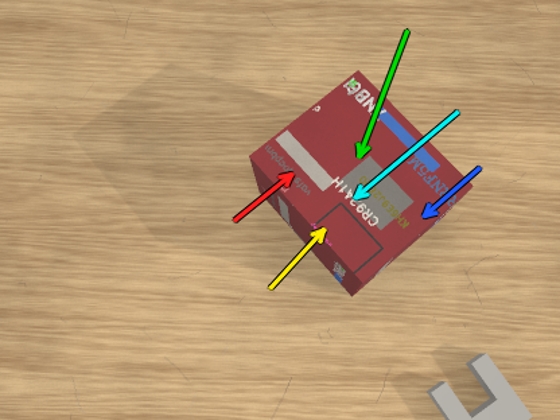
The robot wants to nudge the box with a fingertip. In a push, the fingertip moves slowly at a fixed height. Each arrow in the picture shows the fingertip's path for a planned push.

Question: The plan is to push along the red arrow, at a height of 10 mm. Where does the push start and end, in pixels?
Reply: From (235, 220) to (291, 174)

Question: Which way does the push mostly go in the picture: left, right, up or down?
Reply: right

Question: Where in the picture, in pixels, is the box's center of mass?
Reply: (354, 189)

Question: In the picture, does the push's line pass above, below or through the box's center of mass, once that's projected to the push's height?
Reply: Above it

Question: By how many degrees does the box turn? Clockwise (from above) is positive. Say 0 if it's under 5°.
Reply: 28
